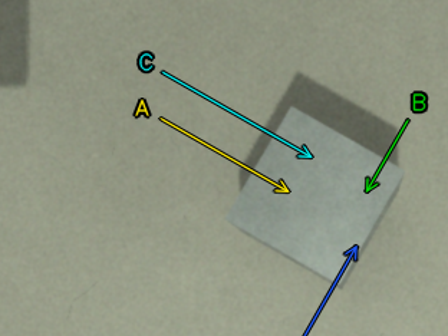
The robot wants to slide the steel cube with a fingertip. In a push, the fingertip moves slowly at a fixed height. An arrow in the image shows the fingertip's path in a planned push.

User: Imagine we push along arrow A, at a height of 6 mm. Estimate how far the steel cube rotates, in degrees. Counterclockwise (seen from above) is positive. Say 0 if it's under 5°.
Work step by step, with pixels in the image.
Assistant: The push goes from (160, 118) to (288, 191).
In the image, it goes mostly right.
The center of mass is at (318, 204). Projected to the push's height, it's at (320, 209).
The push's line passes through the center of mass.
Pushing right, through the center of mass, slides it with almost no turn.
Answer: 0
